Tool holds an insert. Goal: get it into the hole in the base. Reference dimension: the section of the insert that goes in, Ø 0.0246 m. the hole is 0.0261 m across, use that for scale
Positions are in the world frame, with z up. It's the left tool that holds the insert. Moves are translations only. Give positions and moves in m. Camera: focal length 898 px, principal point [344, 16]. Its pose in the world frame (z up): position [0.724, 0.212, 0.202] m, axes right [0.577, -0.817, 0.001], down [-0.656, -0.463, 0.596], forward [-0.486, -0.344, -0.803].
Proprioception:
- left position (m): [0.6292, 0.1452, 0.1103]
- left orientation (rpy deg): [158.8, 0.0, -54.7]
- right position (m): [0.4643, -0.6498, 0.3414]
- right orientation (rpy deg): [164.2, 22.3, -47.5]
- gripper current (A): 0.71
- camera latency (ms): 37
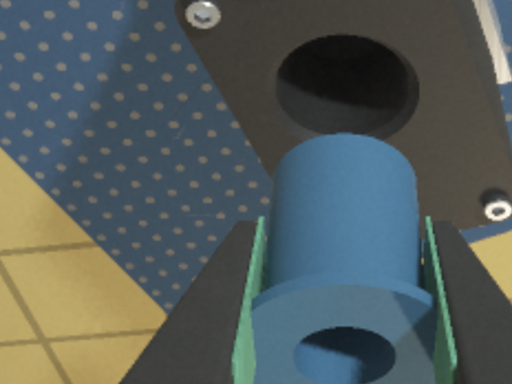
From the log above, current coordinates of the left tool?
[0.6292, 0.1452, 0.1103]
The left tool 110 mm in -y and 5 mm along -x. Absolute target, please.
[0.6242, 0.0352, 0.1103]
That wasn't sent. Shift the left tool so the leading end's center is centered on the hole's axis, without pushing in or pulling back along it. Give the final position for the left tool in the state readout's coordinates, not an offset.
[0.6294, 0.1457, 0.1103]
